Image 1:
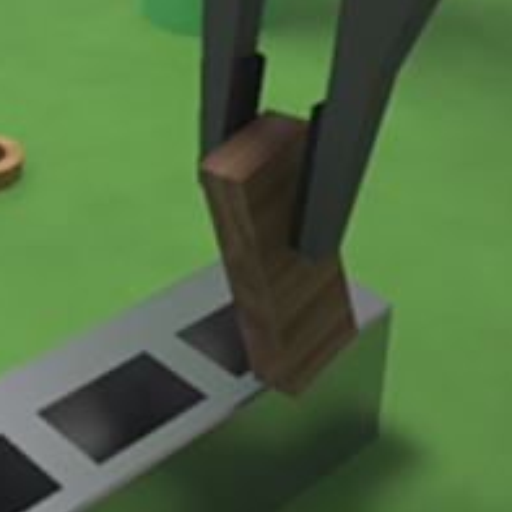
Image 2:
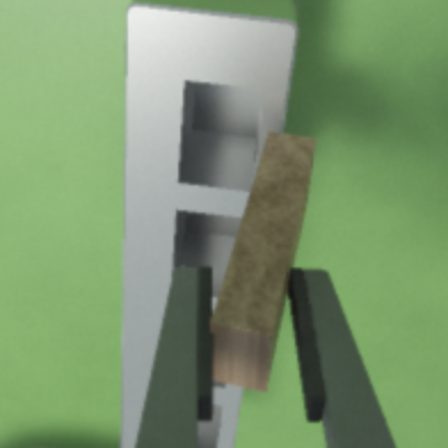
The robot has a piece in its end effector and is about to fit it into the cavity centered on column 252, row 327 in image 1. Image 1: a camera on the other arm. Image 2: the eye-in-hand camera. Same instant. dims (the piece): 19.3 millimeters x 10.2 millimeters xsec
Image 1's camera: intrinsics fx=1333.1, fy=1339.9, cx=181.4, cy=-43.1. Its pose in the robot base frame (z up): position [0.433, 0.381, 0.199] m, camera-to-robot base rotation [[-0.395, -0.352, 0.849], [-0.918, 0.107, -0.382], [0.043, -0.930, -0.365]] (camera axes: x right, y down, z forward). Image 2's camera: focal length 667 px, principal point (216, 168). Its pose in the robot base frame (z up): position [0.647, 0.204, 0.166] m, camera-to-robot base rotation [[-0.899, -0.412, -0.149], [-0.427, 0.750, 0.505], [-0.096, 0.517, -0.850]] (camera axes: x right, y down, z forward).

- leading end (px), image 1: (306, 356)
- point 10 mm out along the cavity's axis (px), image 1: (255, 285)
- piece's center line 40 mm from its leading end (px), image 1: (264, 183)
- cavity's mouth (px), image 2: (219, 138)
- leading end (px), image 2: (289, 167)
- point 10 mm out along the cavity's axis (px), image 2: (214, 160)
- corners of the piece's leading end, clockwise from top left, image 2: (268, 130), (316, 138), (308, 200), (264, 192)
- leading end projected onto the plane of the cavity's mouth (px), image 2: (289, 157)
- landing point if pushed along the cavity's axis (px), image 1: (305, 374)
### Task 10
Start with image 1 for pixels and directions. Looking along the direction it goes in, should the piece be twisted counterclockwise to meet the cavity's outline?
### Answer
No.
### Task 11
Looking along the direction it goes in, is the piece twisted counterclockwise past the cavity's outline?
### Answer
Yes.
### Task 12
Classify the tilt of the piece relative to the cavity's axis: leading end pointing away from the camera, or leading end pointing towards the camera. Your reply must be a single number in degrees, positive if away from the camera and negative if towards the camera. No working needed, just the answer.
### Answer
6
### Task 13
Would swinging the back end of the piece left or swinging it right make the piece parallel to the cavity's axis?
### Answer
right
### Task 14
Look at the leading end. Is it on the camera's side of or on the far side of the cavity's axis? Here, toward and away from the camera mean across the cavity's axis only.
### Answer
camera's side
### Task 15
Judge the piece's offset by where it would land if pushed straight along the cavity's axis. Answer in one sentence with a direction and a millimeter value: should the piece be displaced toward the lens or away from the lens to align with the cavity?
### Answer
It should be displaced 12.4 mm away from the lens.
